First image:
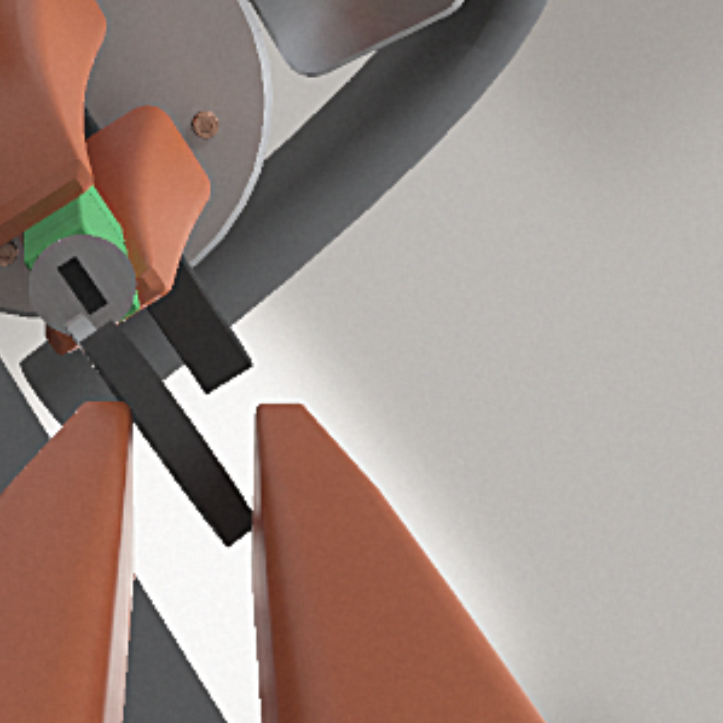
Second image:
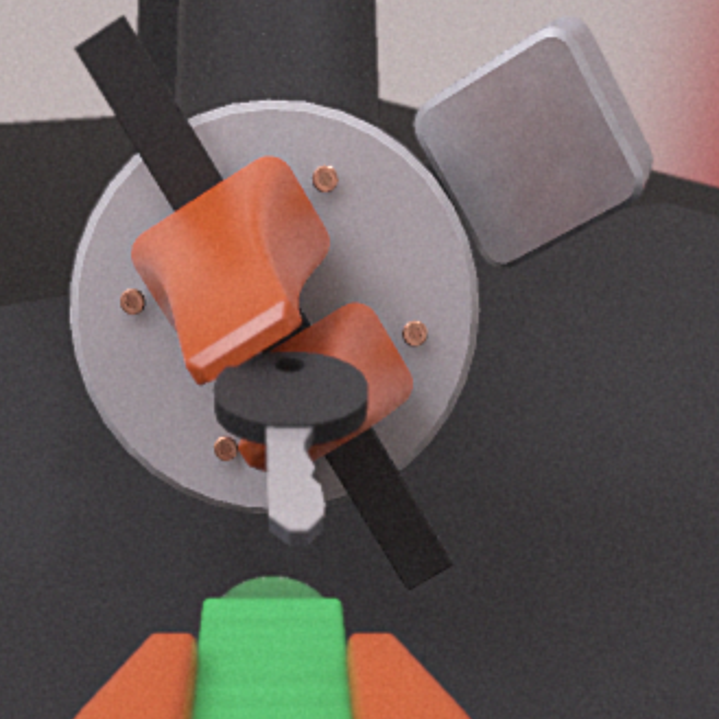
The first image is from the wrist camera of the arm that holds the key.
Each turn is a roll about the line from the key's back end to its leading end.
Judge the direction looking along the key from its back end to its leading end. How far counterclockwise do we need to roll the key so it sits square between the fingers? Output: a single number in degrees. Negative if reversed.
-33
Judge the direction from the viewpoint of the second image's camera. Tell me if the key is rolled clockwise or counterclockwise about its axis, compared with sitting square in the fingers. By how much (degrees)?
clockwise, 33 degrees
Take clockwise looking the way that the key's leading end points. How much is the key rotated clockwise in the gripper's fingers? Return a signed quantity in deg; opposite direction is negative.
-33
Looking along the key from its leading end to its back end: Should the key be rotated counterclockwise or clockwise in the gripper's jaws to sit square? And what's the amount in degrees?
counterclockwise, 33 degrees
